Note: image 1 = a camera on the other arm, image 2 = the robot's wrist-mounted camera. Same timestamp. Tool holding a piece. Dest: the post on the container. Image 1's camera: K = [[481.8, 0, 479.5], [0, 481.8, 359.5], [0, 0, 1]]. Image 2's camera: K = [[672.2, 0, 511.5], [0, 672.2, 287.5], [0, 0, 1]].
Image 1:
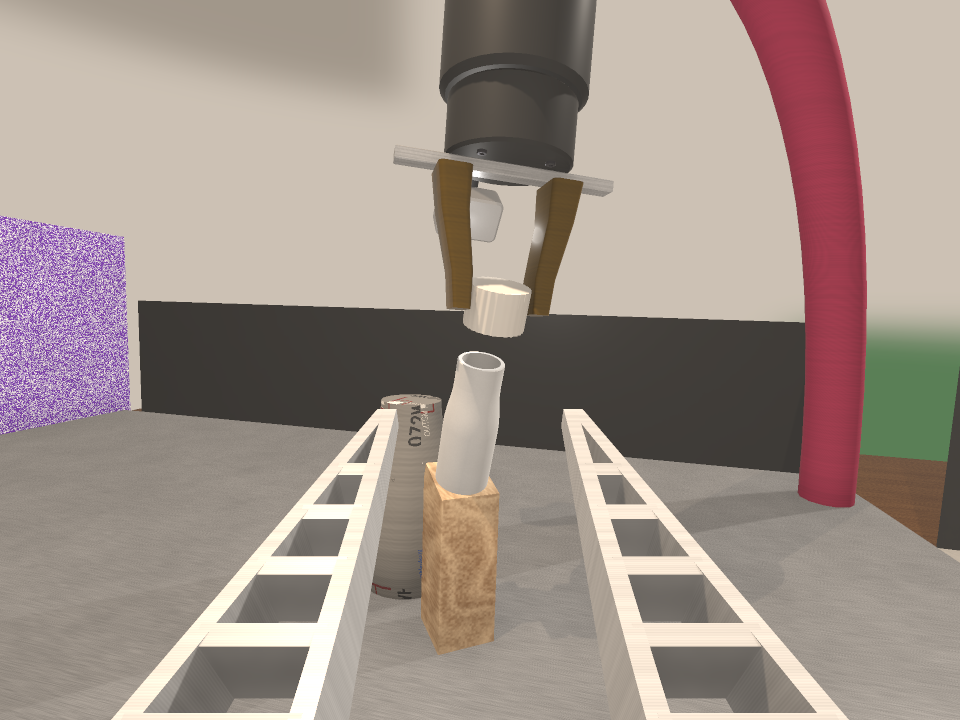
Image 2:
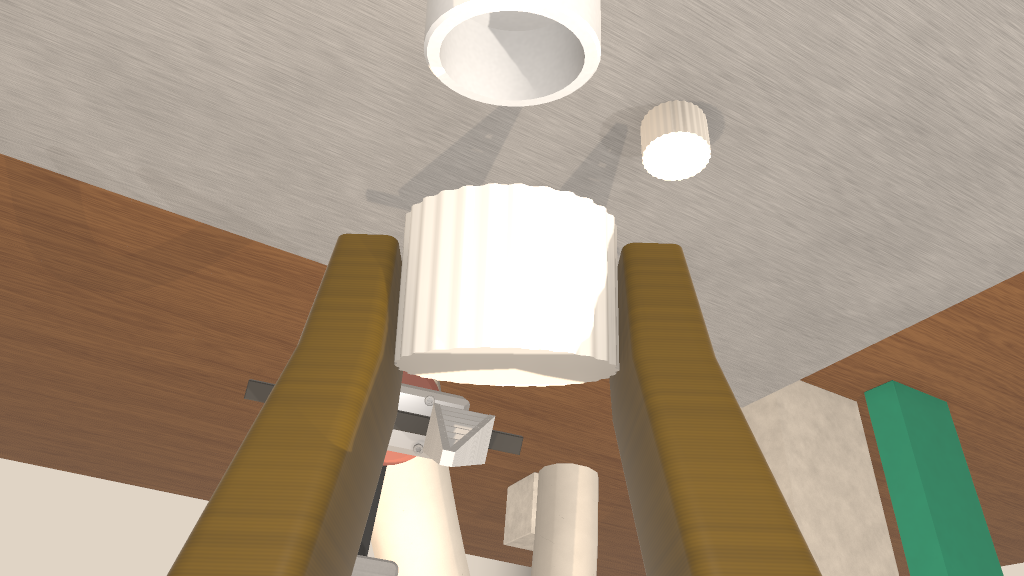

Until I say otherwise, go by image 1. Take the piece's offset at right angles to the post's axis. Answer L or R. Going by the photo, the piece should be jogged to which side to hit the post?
L
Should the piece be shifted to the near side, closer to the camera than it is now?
No
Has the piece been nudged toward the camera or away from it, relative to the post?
Toward it
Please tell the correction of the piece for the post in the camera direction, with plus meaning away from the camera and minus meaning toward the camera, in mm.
+8.1 mm
